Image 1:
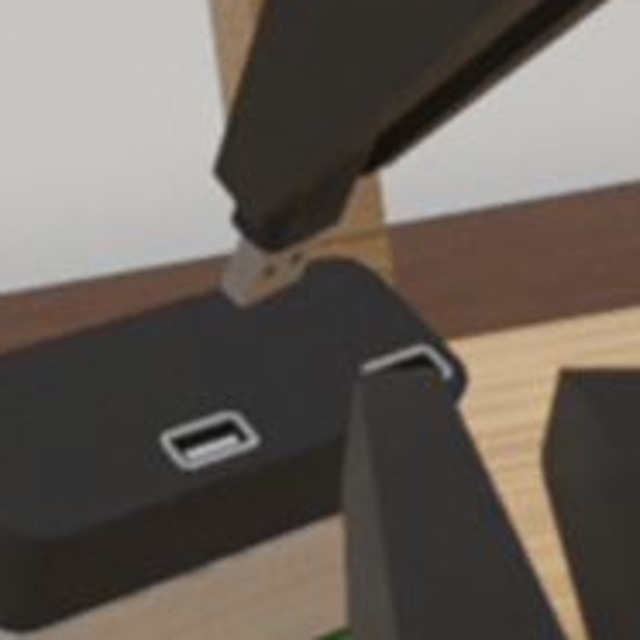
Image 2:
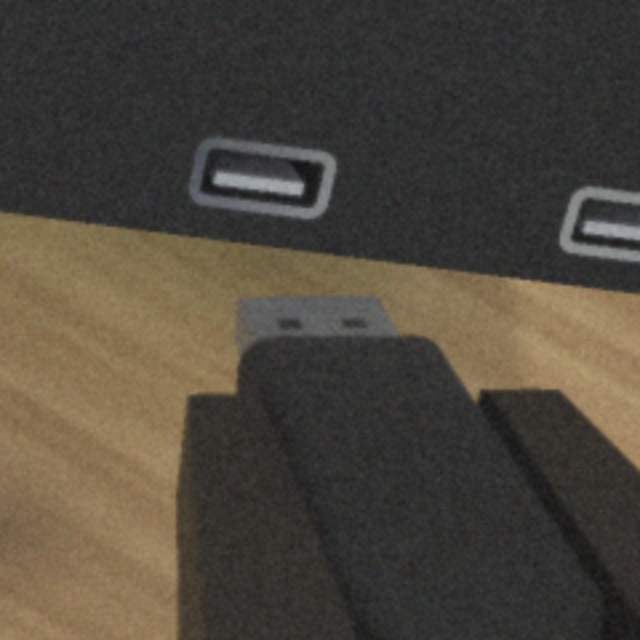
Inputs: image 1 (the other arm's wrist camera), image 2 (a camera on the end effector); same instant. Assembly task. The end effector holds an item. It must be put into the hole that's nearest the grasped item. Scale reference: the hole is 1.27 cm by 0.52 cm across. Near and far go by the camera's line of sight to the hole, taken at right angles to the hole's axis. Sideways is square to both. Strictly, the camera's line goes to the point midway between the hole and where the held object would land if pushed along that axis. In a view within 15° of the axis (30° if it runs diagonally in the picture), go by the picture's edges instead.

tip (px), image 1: (260, 283)
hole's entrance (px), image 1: (209, 439)
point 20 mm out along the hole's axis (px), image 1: (242, 347)
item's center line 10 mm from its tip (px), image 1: (280, 232)
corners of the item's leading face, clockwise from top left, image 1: (219, 288), (278, 259), (300, 279), (241, 308)
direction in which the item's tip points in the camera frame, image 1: [-0.19, 0.72, 0.67]
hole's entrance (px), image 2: (262, 178)
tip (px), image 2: (305, 319)
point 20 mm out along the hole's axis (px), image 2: (304, 243)
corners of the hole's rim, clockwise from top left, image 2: (208, 147), (326, 162), (315, 208), (198, 193)
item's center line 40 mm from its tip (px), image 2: (438, 590)
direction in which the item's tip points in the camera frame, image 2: [0.00, -0.40, 0.92]
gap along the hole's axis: 35.3 mm
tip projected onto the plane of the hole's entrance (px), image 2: (230, 189)
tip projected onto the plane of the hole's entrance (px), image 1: (199, 453)

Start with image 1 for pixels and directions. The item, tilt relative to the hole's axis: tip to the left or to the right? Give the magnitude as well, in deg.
left, 2°

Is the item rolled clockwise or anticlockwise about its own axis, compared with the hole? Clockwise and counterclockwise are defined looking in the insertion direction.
anticlockwise

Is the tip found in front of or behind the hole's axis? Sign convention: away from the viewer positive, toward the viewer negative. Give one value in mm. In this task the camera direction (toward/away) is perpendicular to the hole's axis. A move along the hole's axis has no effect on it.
-3.4

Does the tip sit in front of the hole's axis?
yes
